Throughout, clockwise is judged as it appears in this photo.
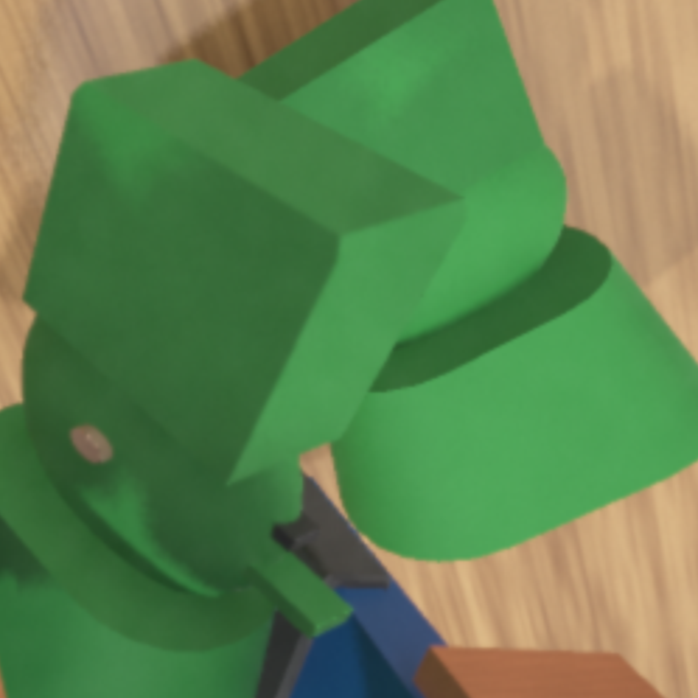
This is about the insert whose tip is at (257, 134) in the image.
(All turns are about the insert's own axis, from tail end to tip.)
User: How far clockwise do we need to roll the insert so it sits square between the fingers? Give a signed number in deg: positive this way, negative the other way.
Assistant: 27
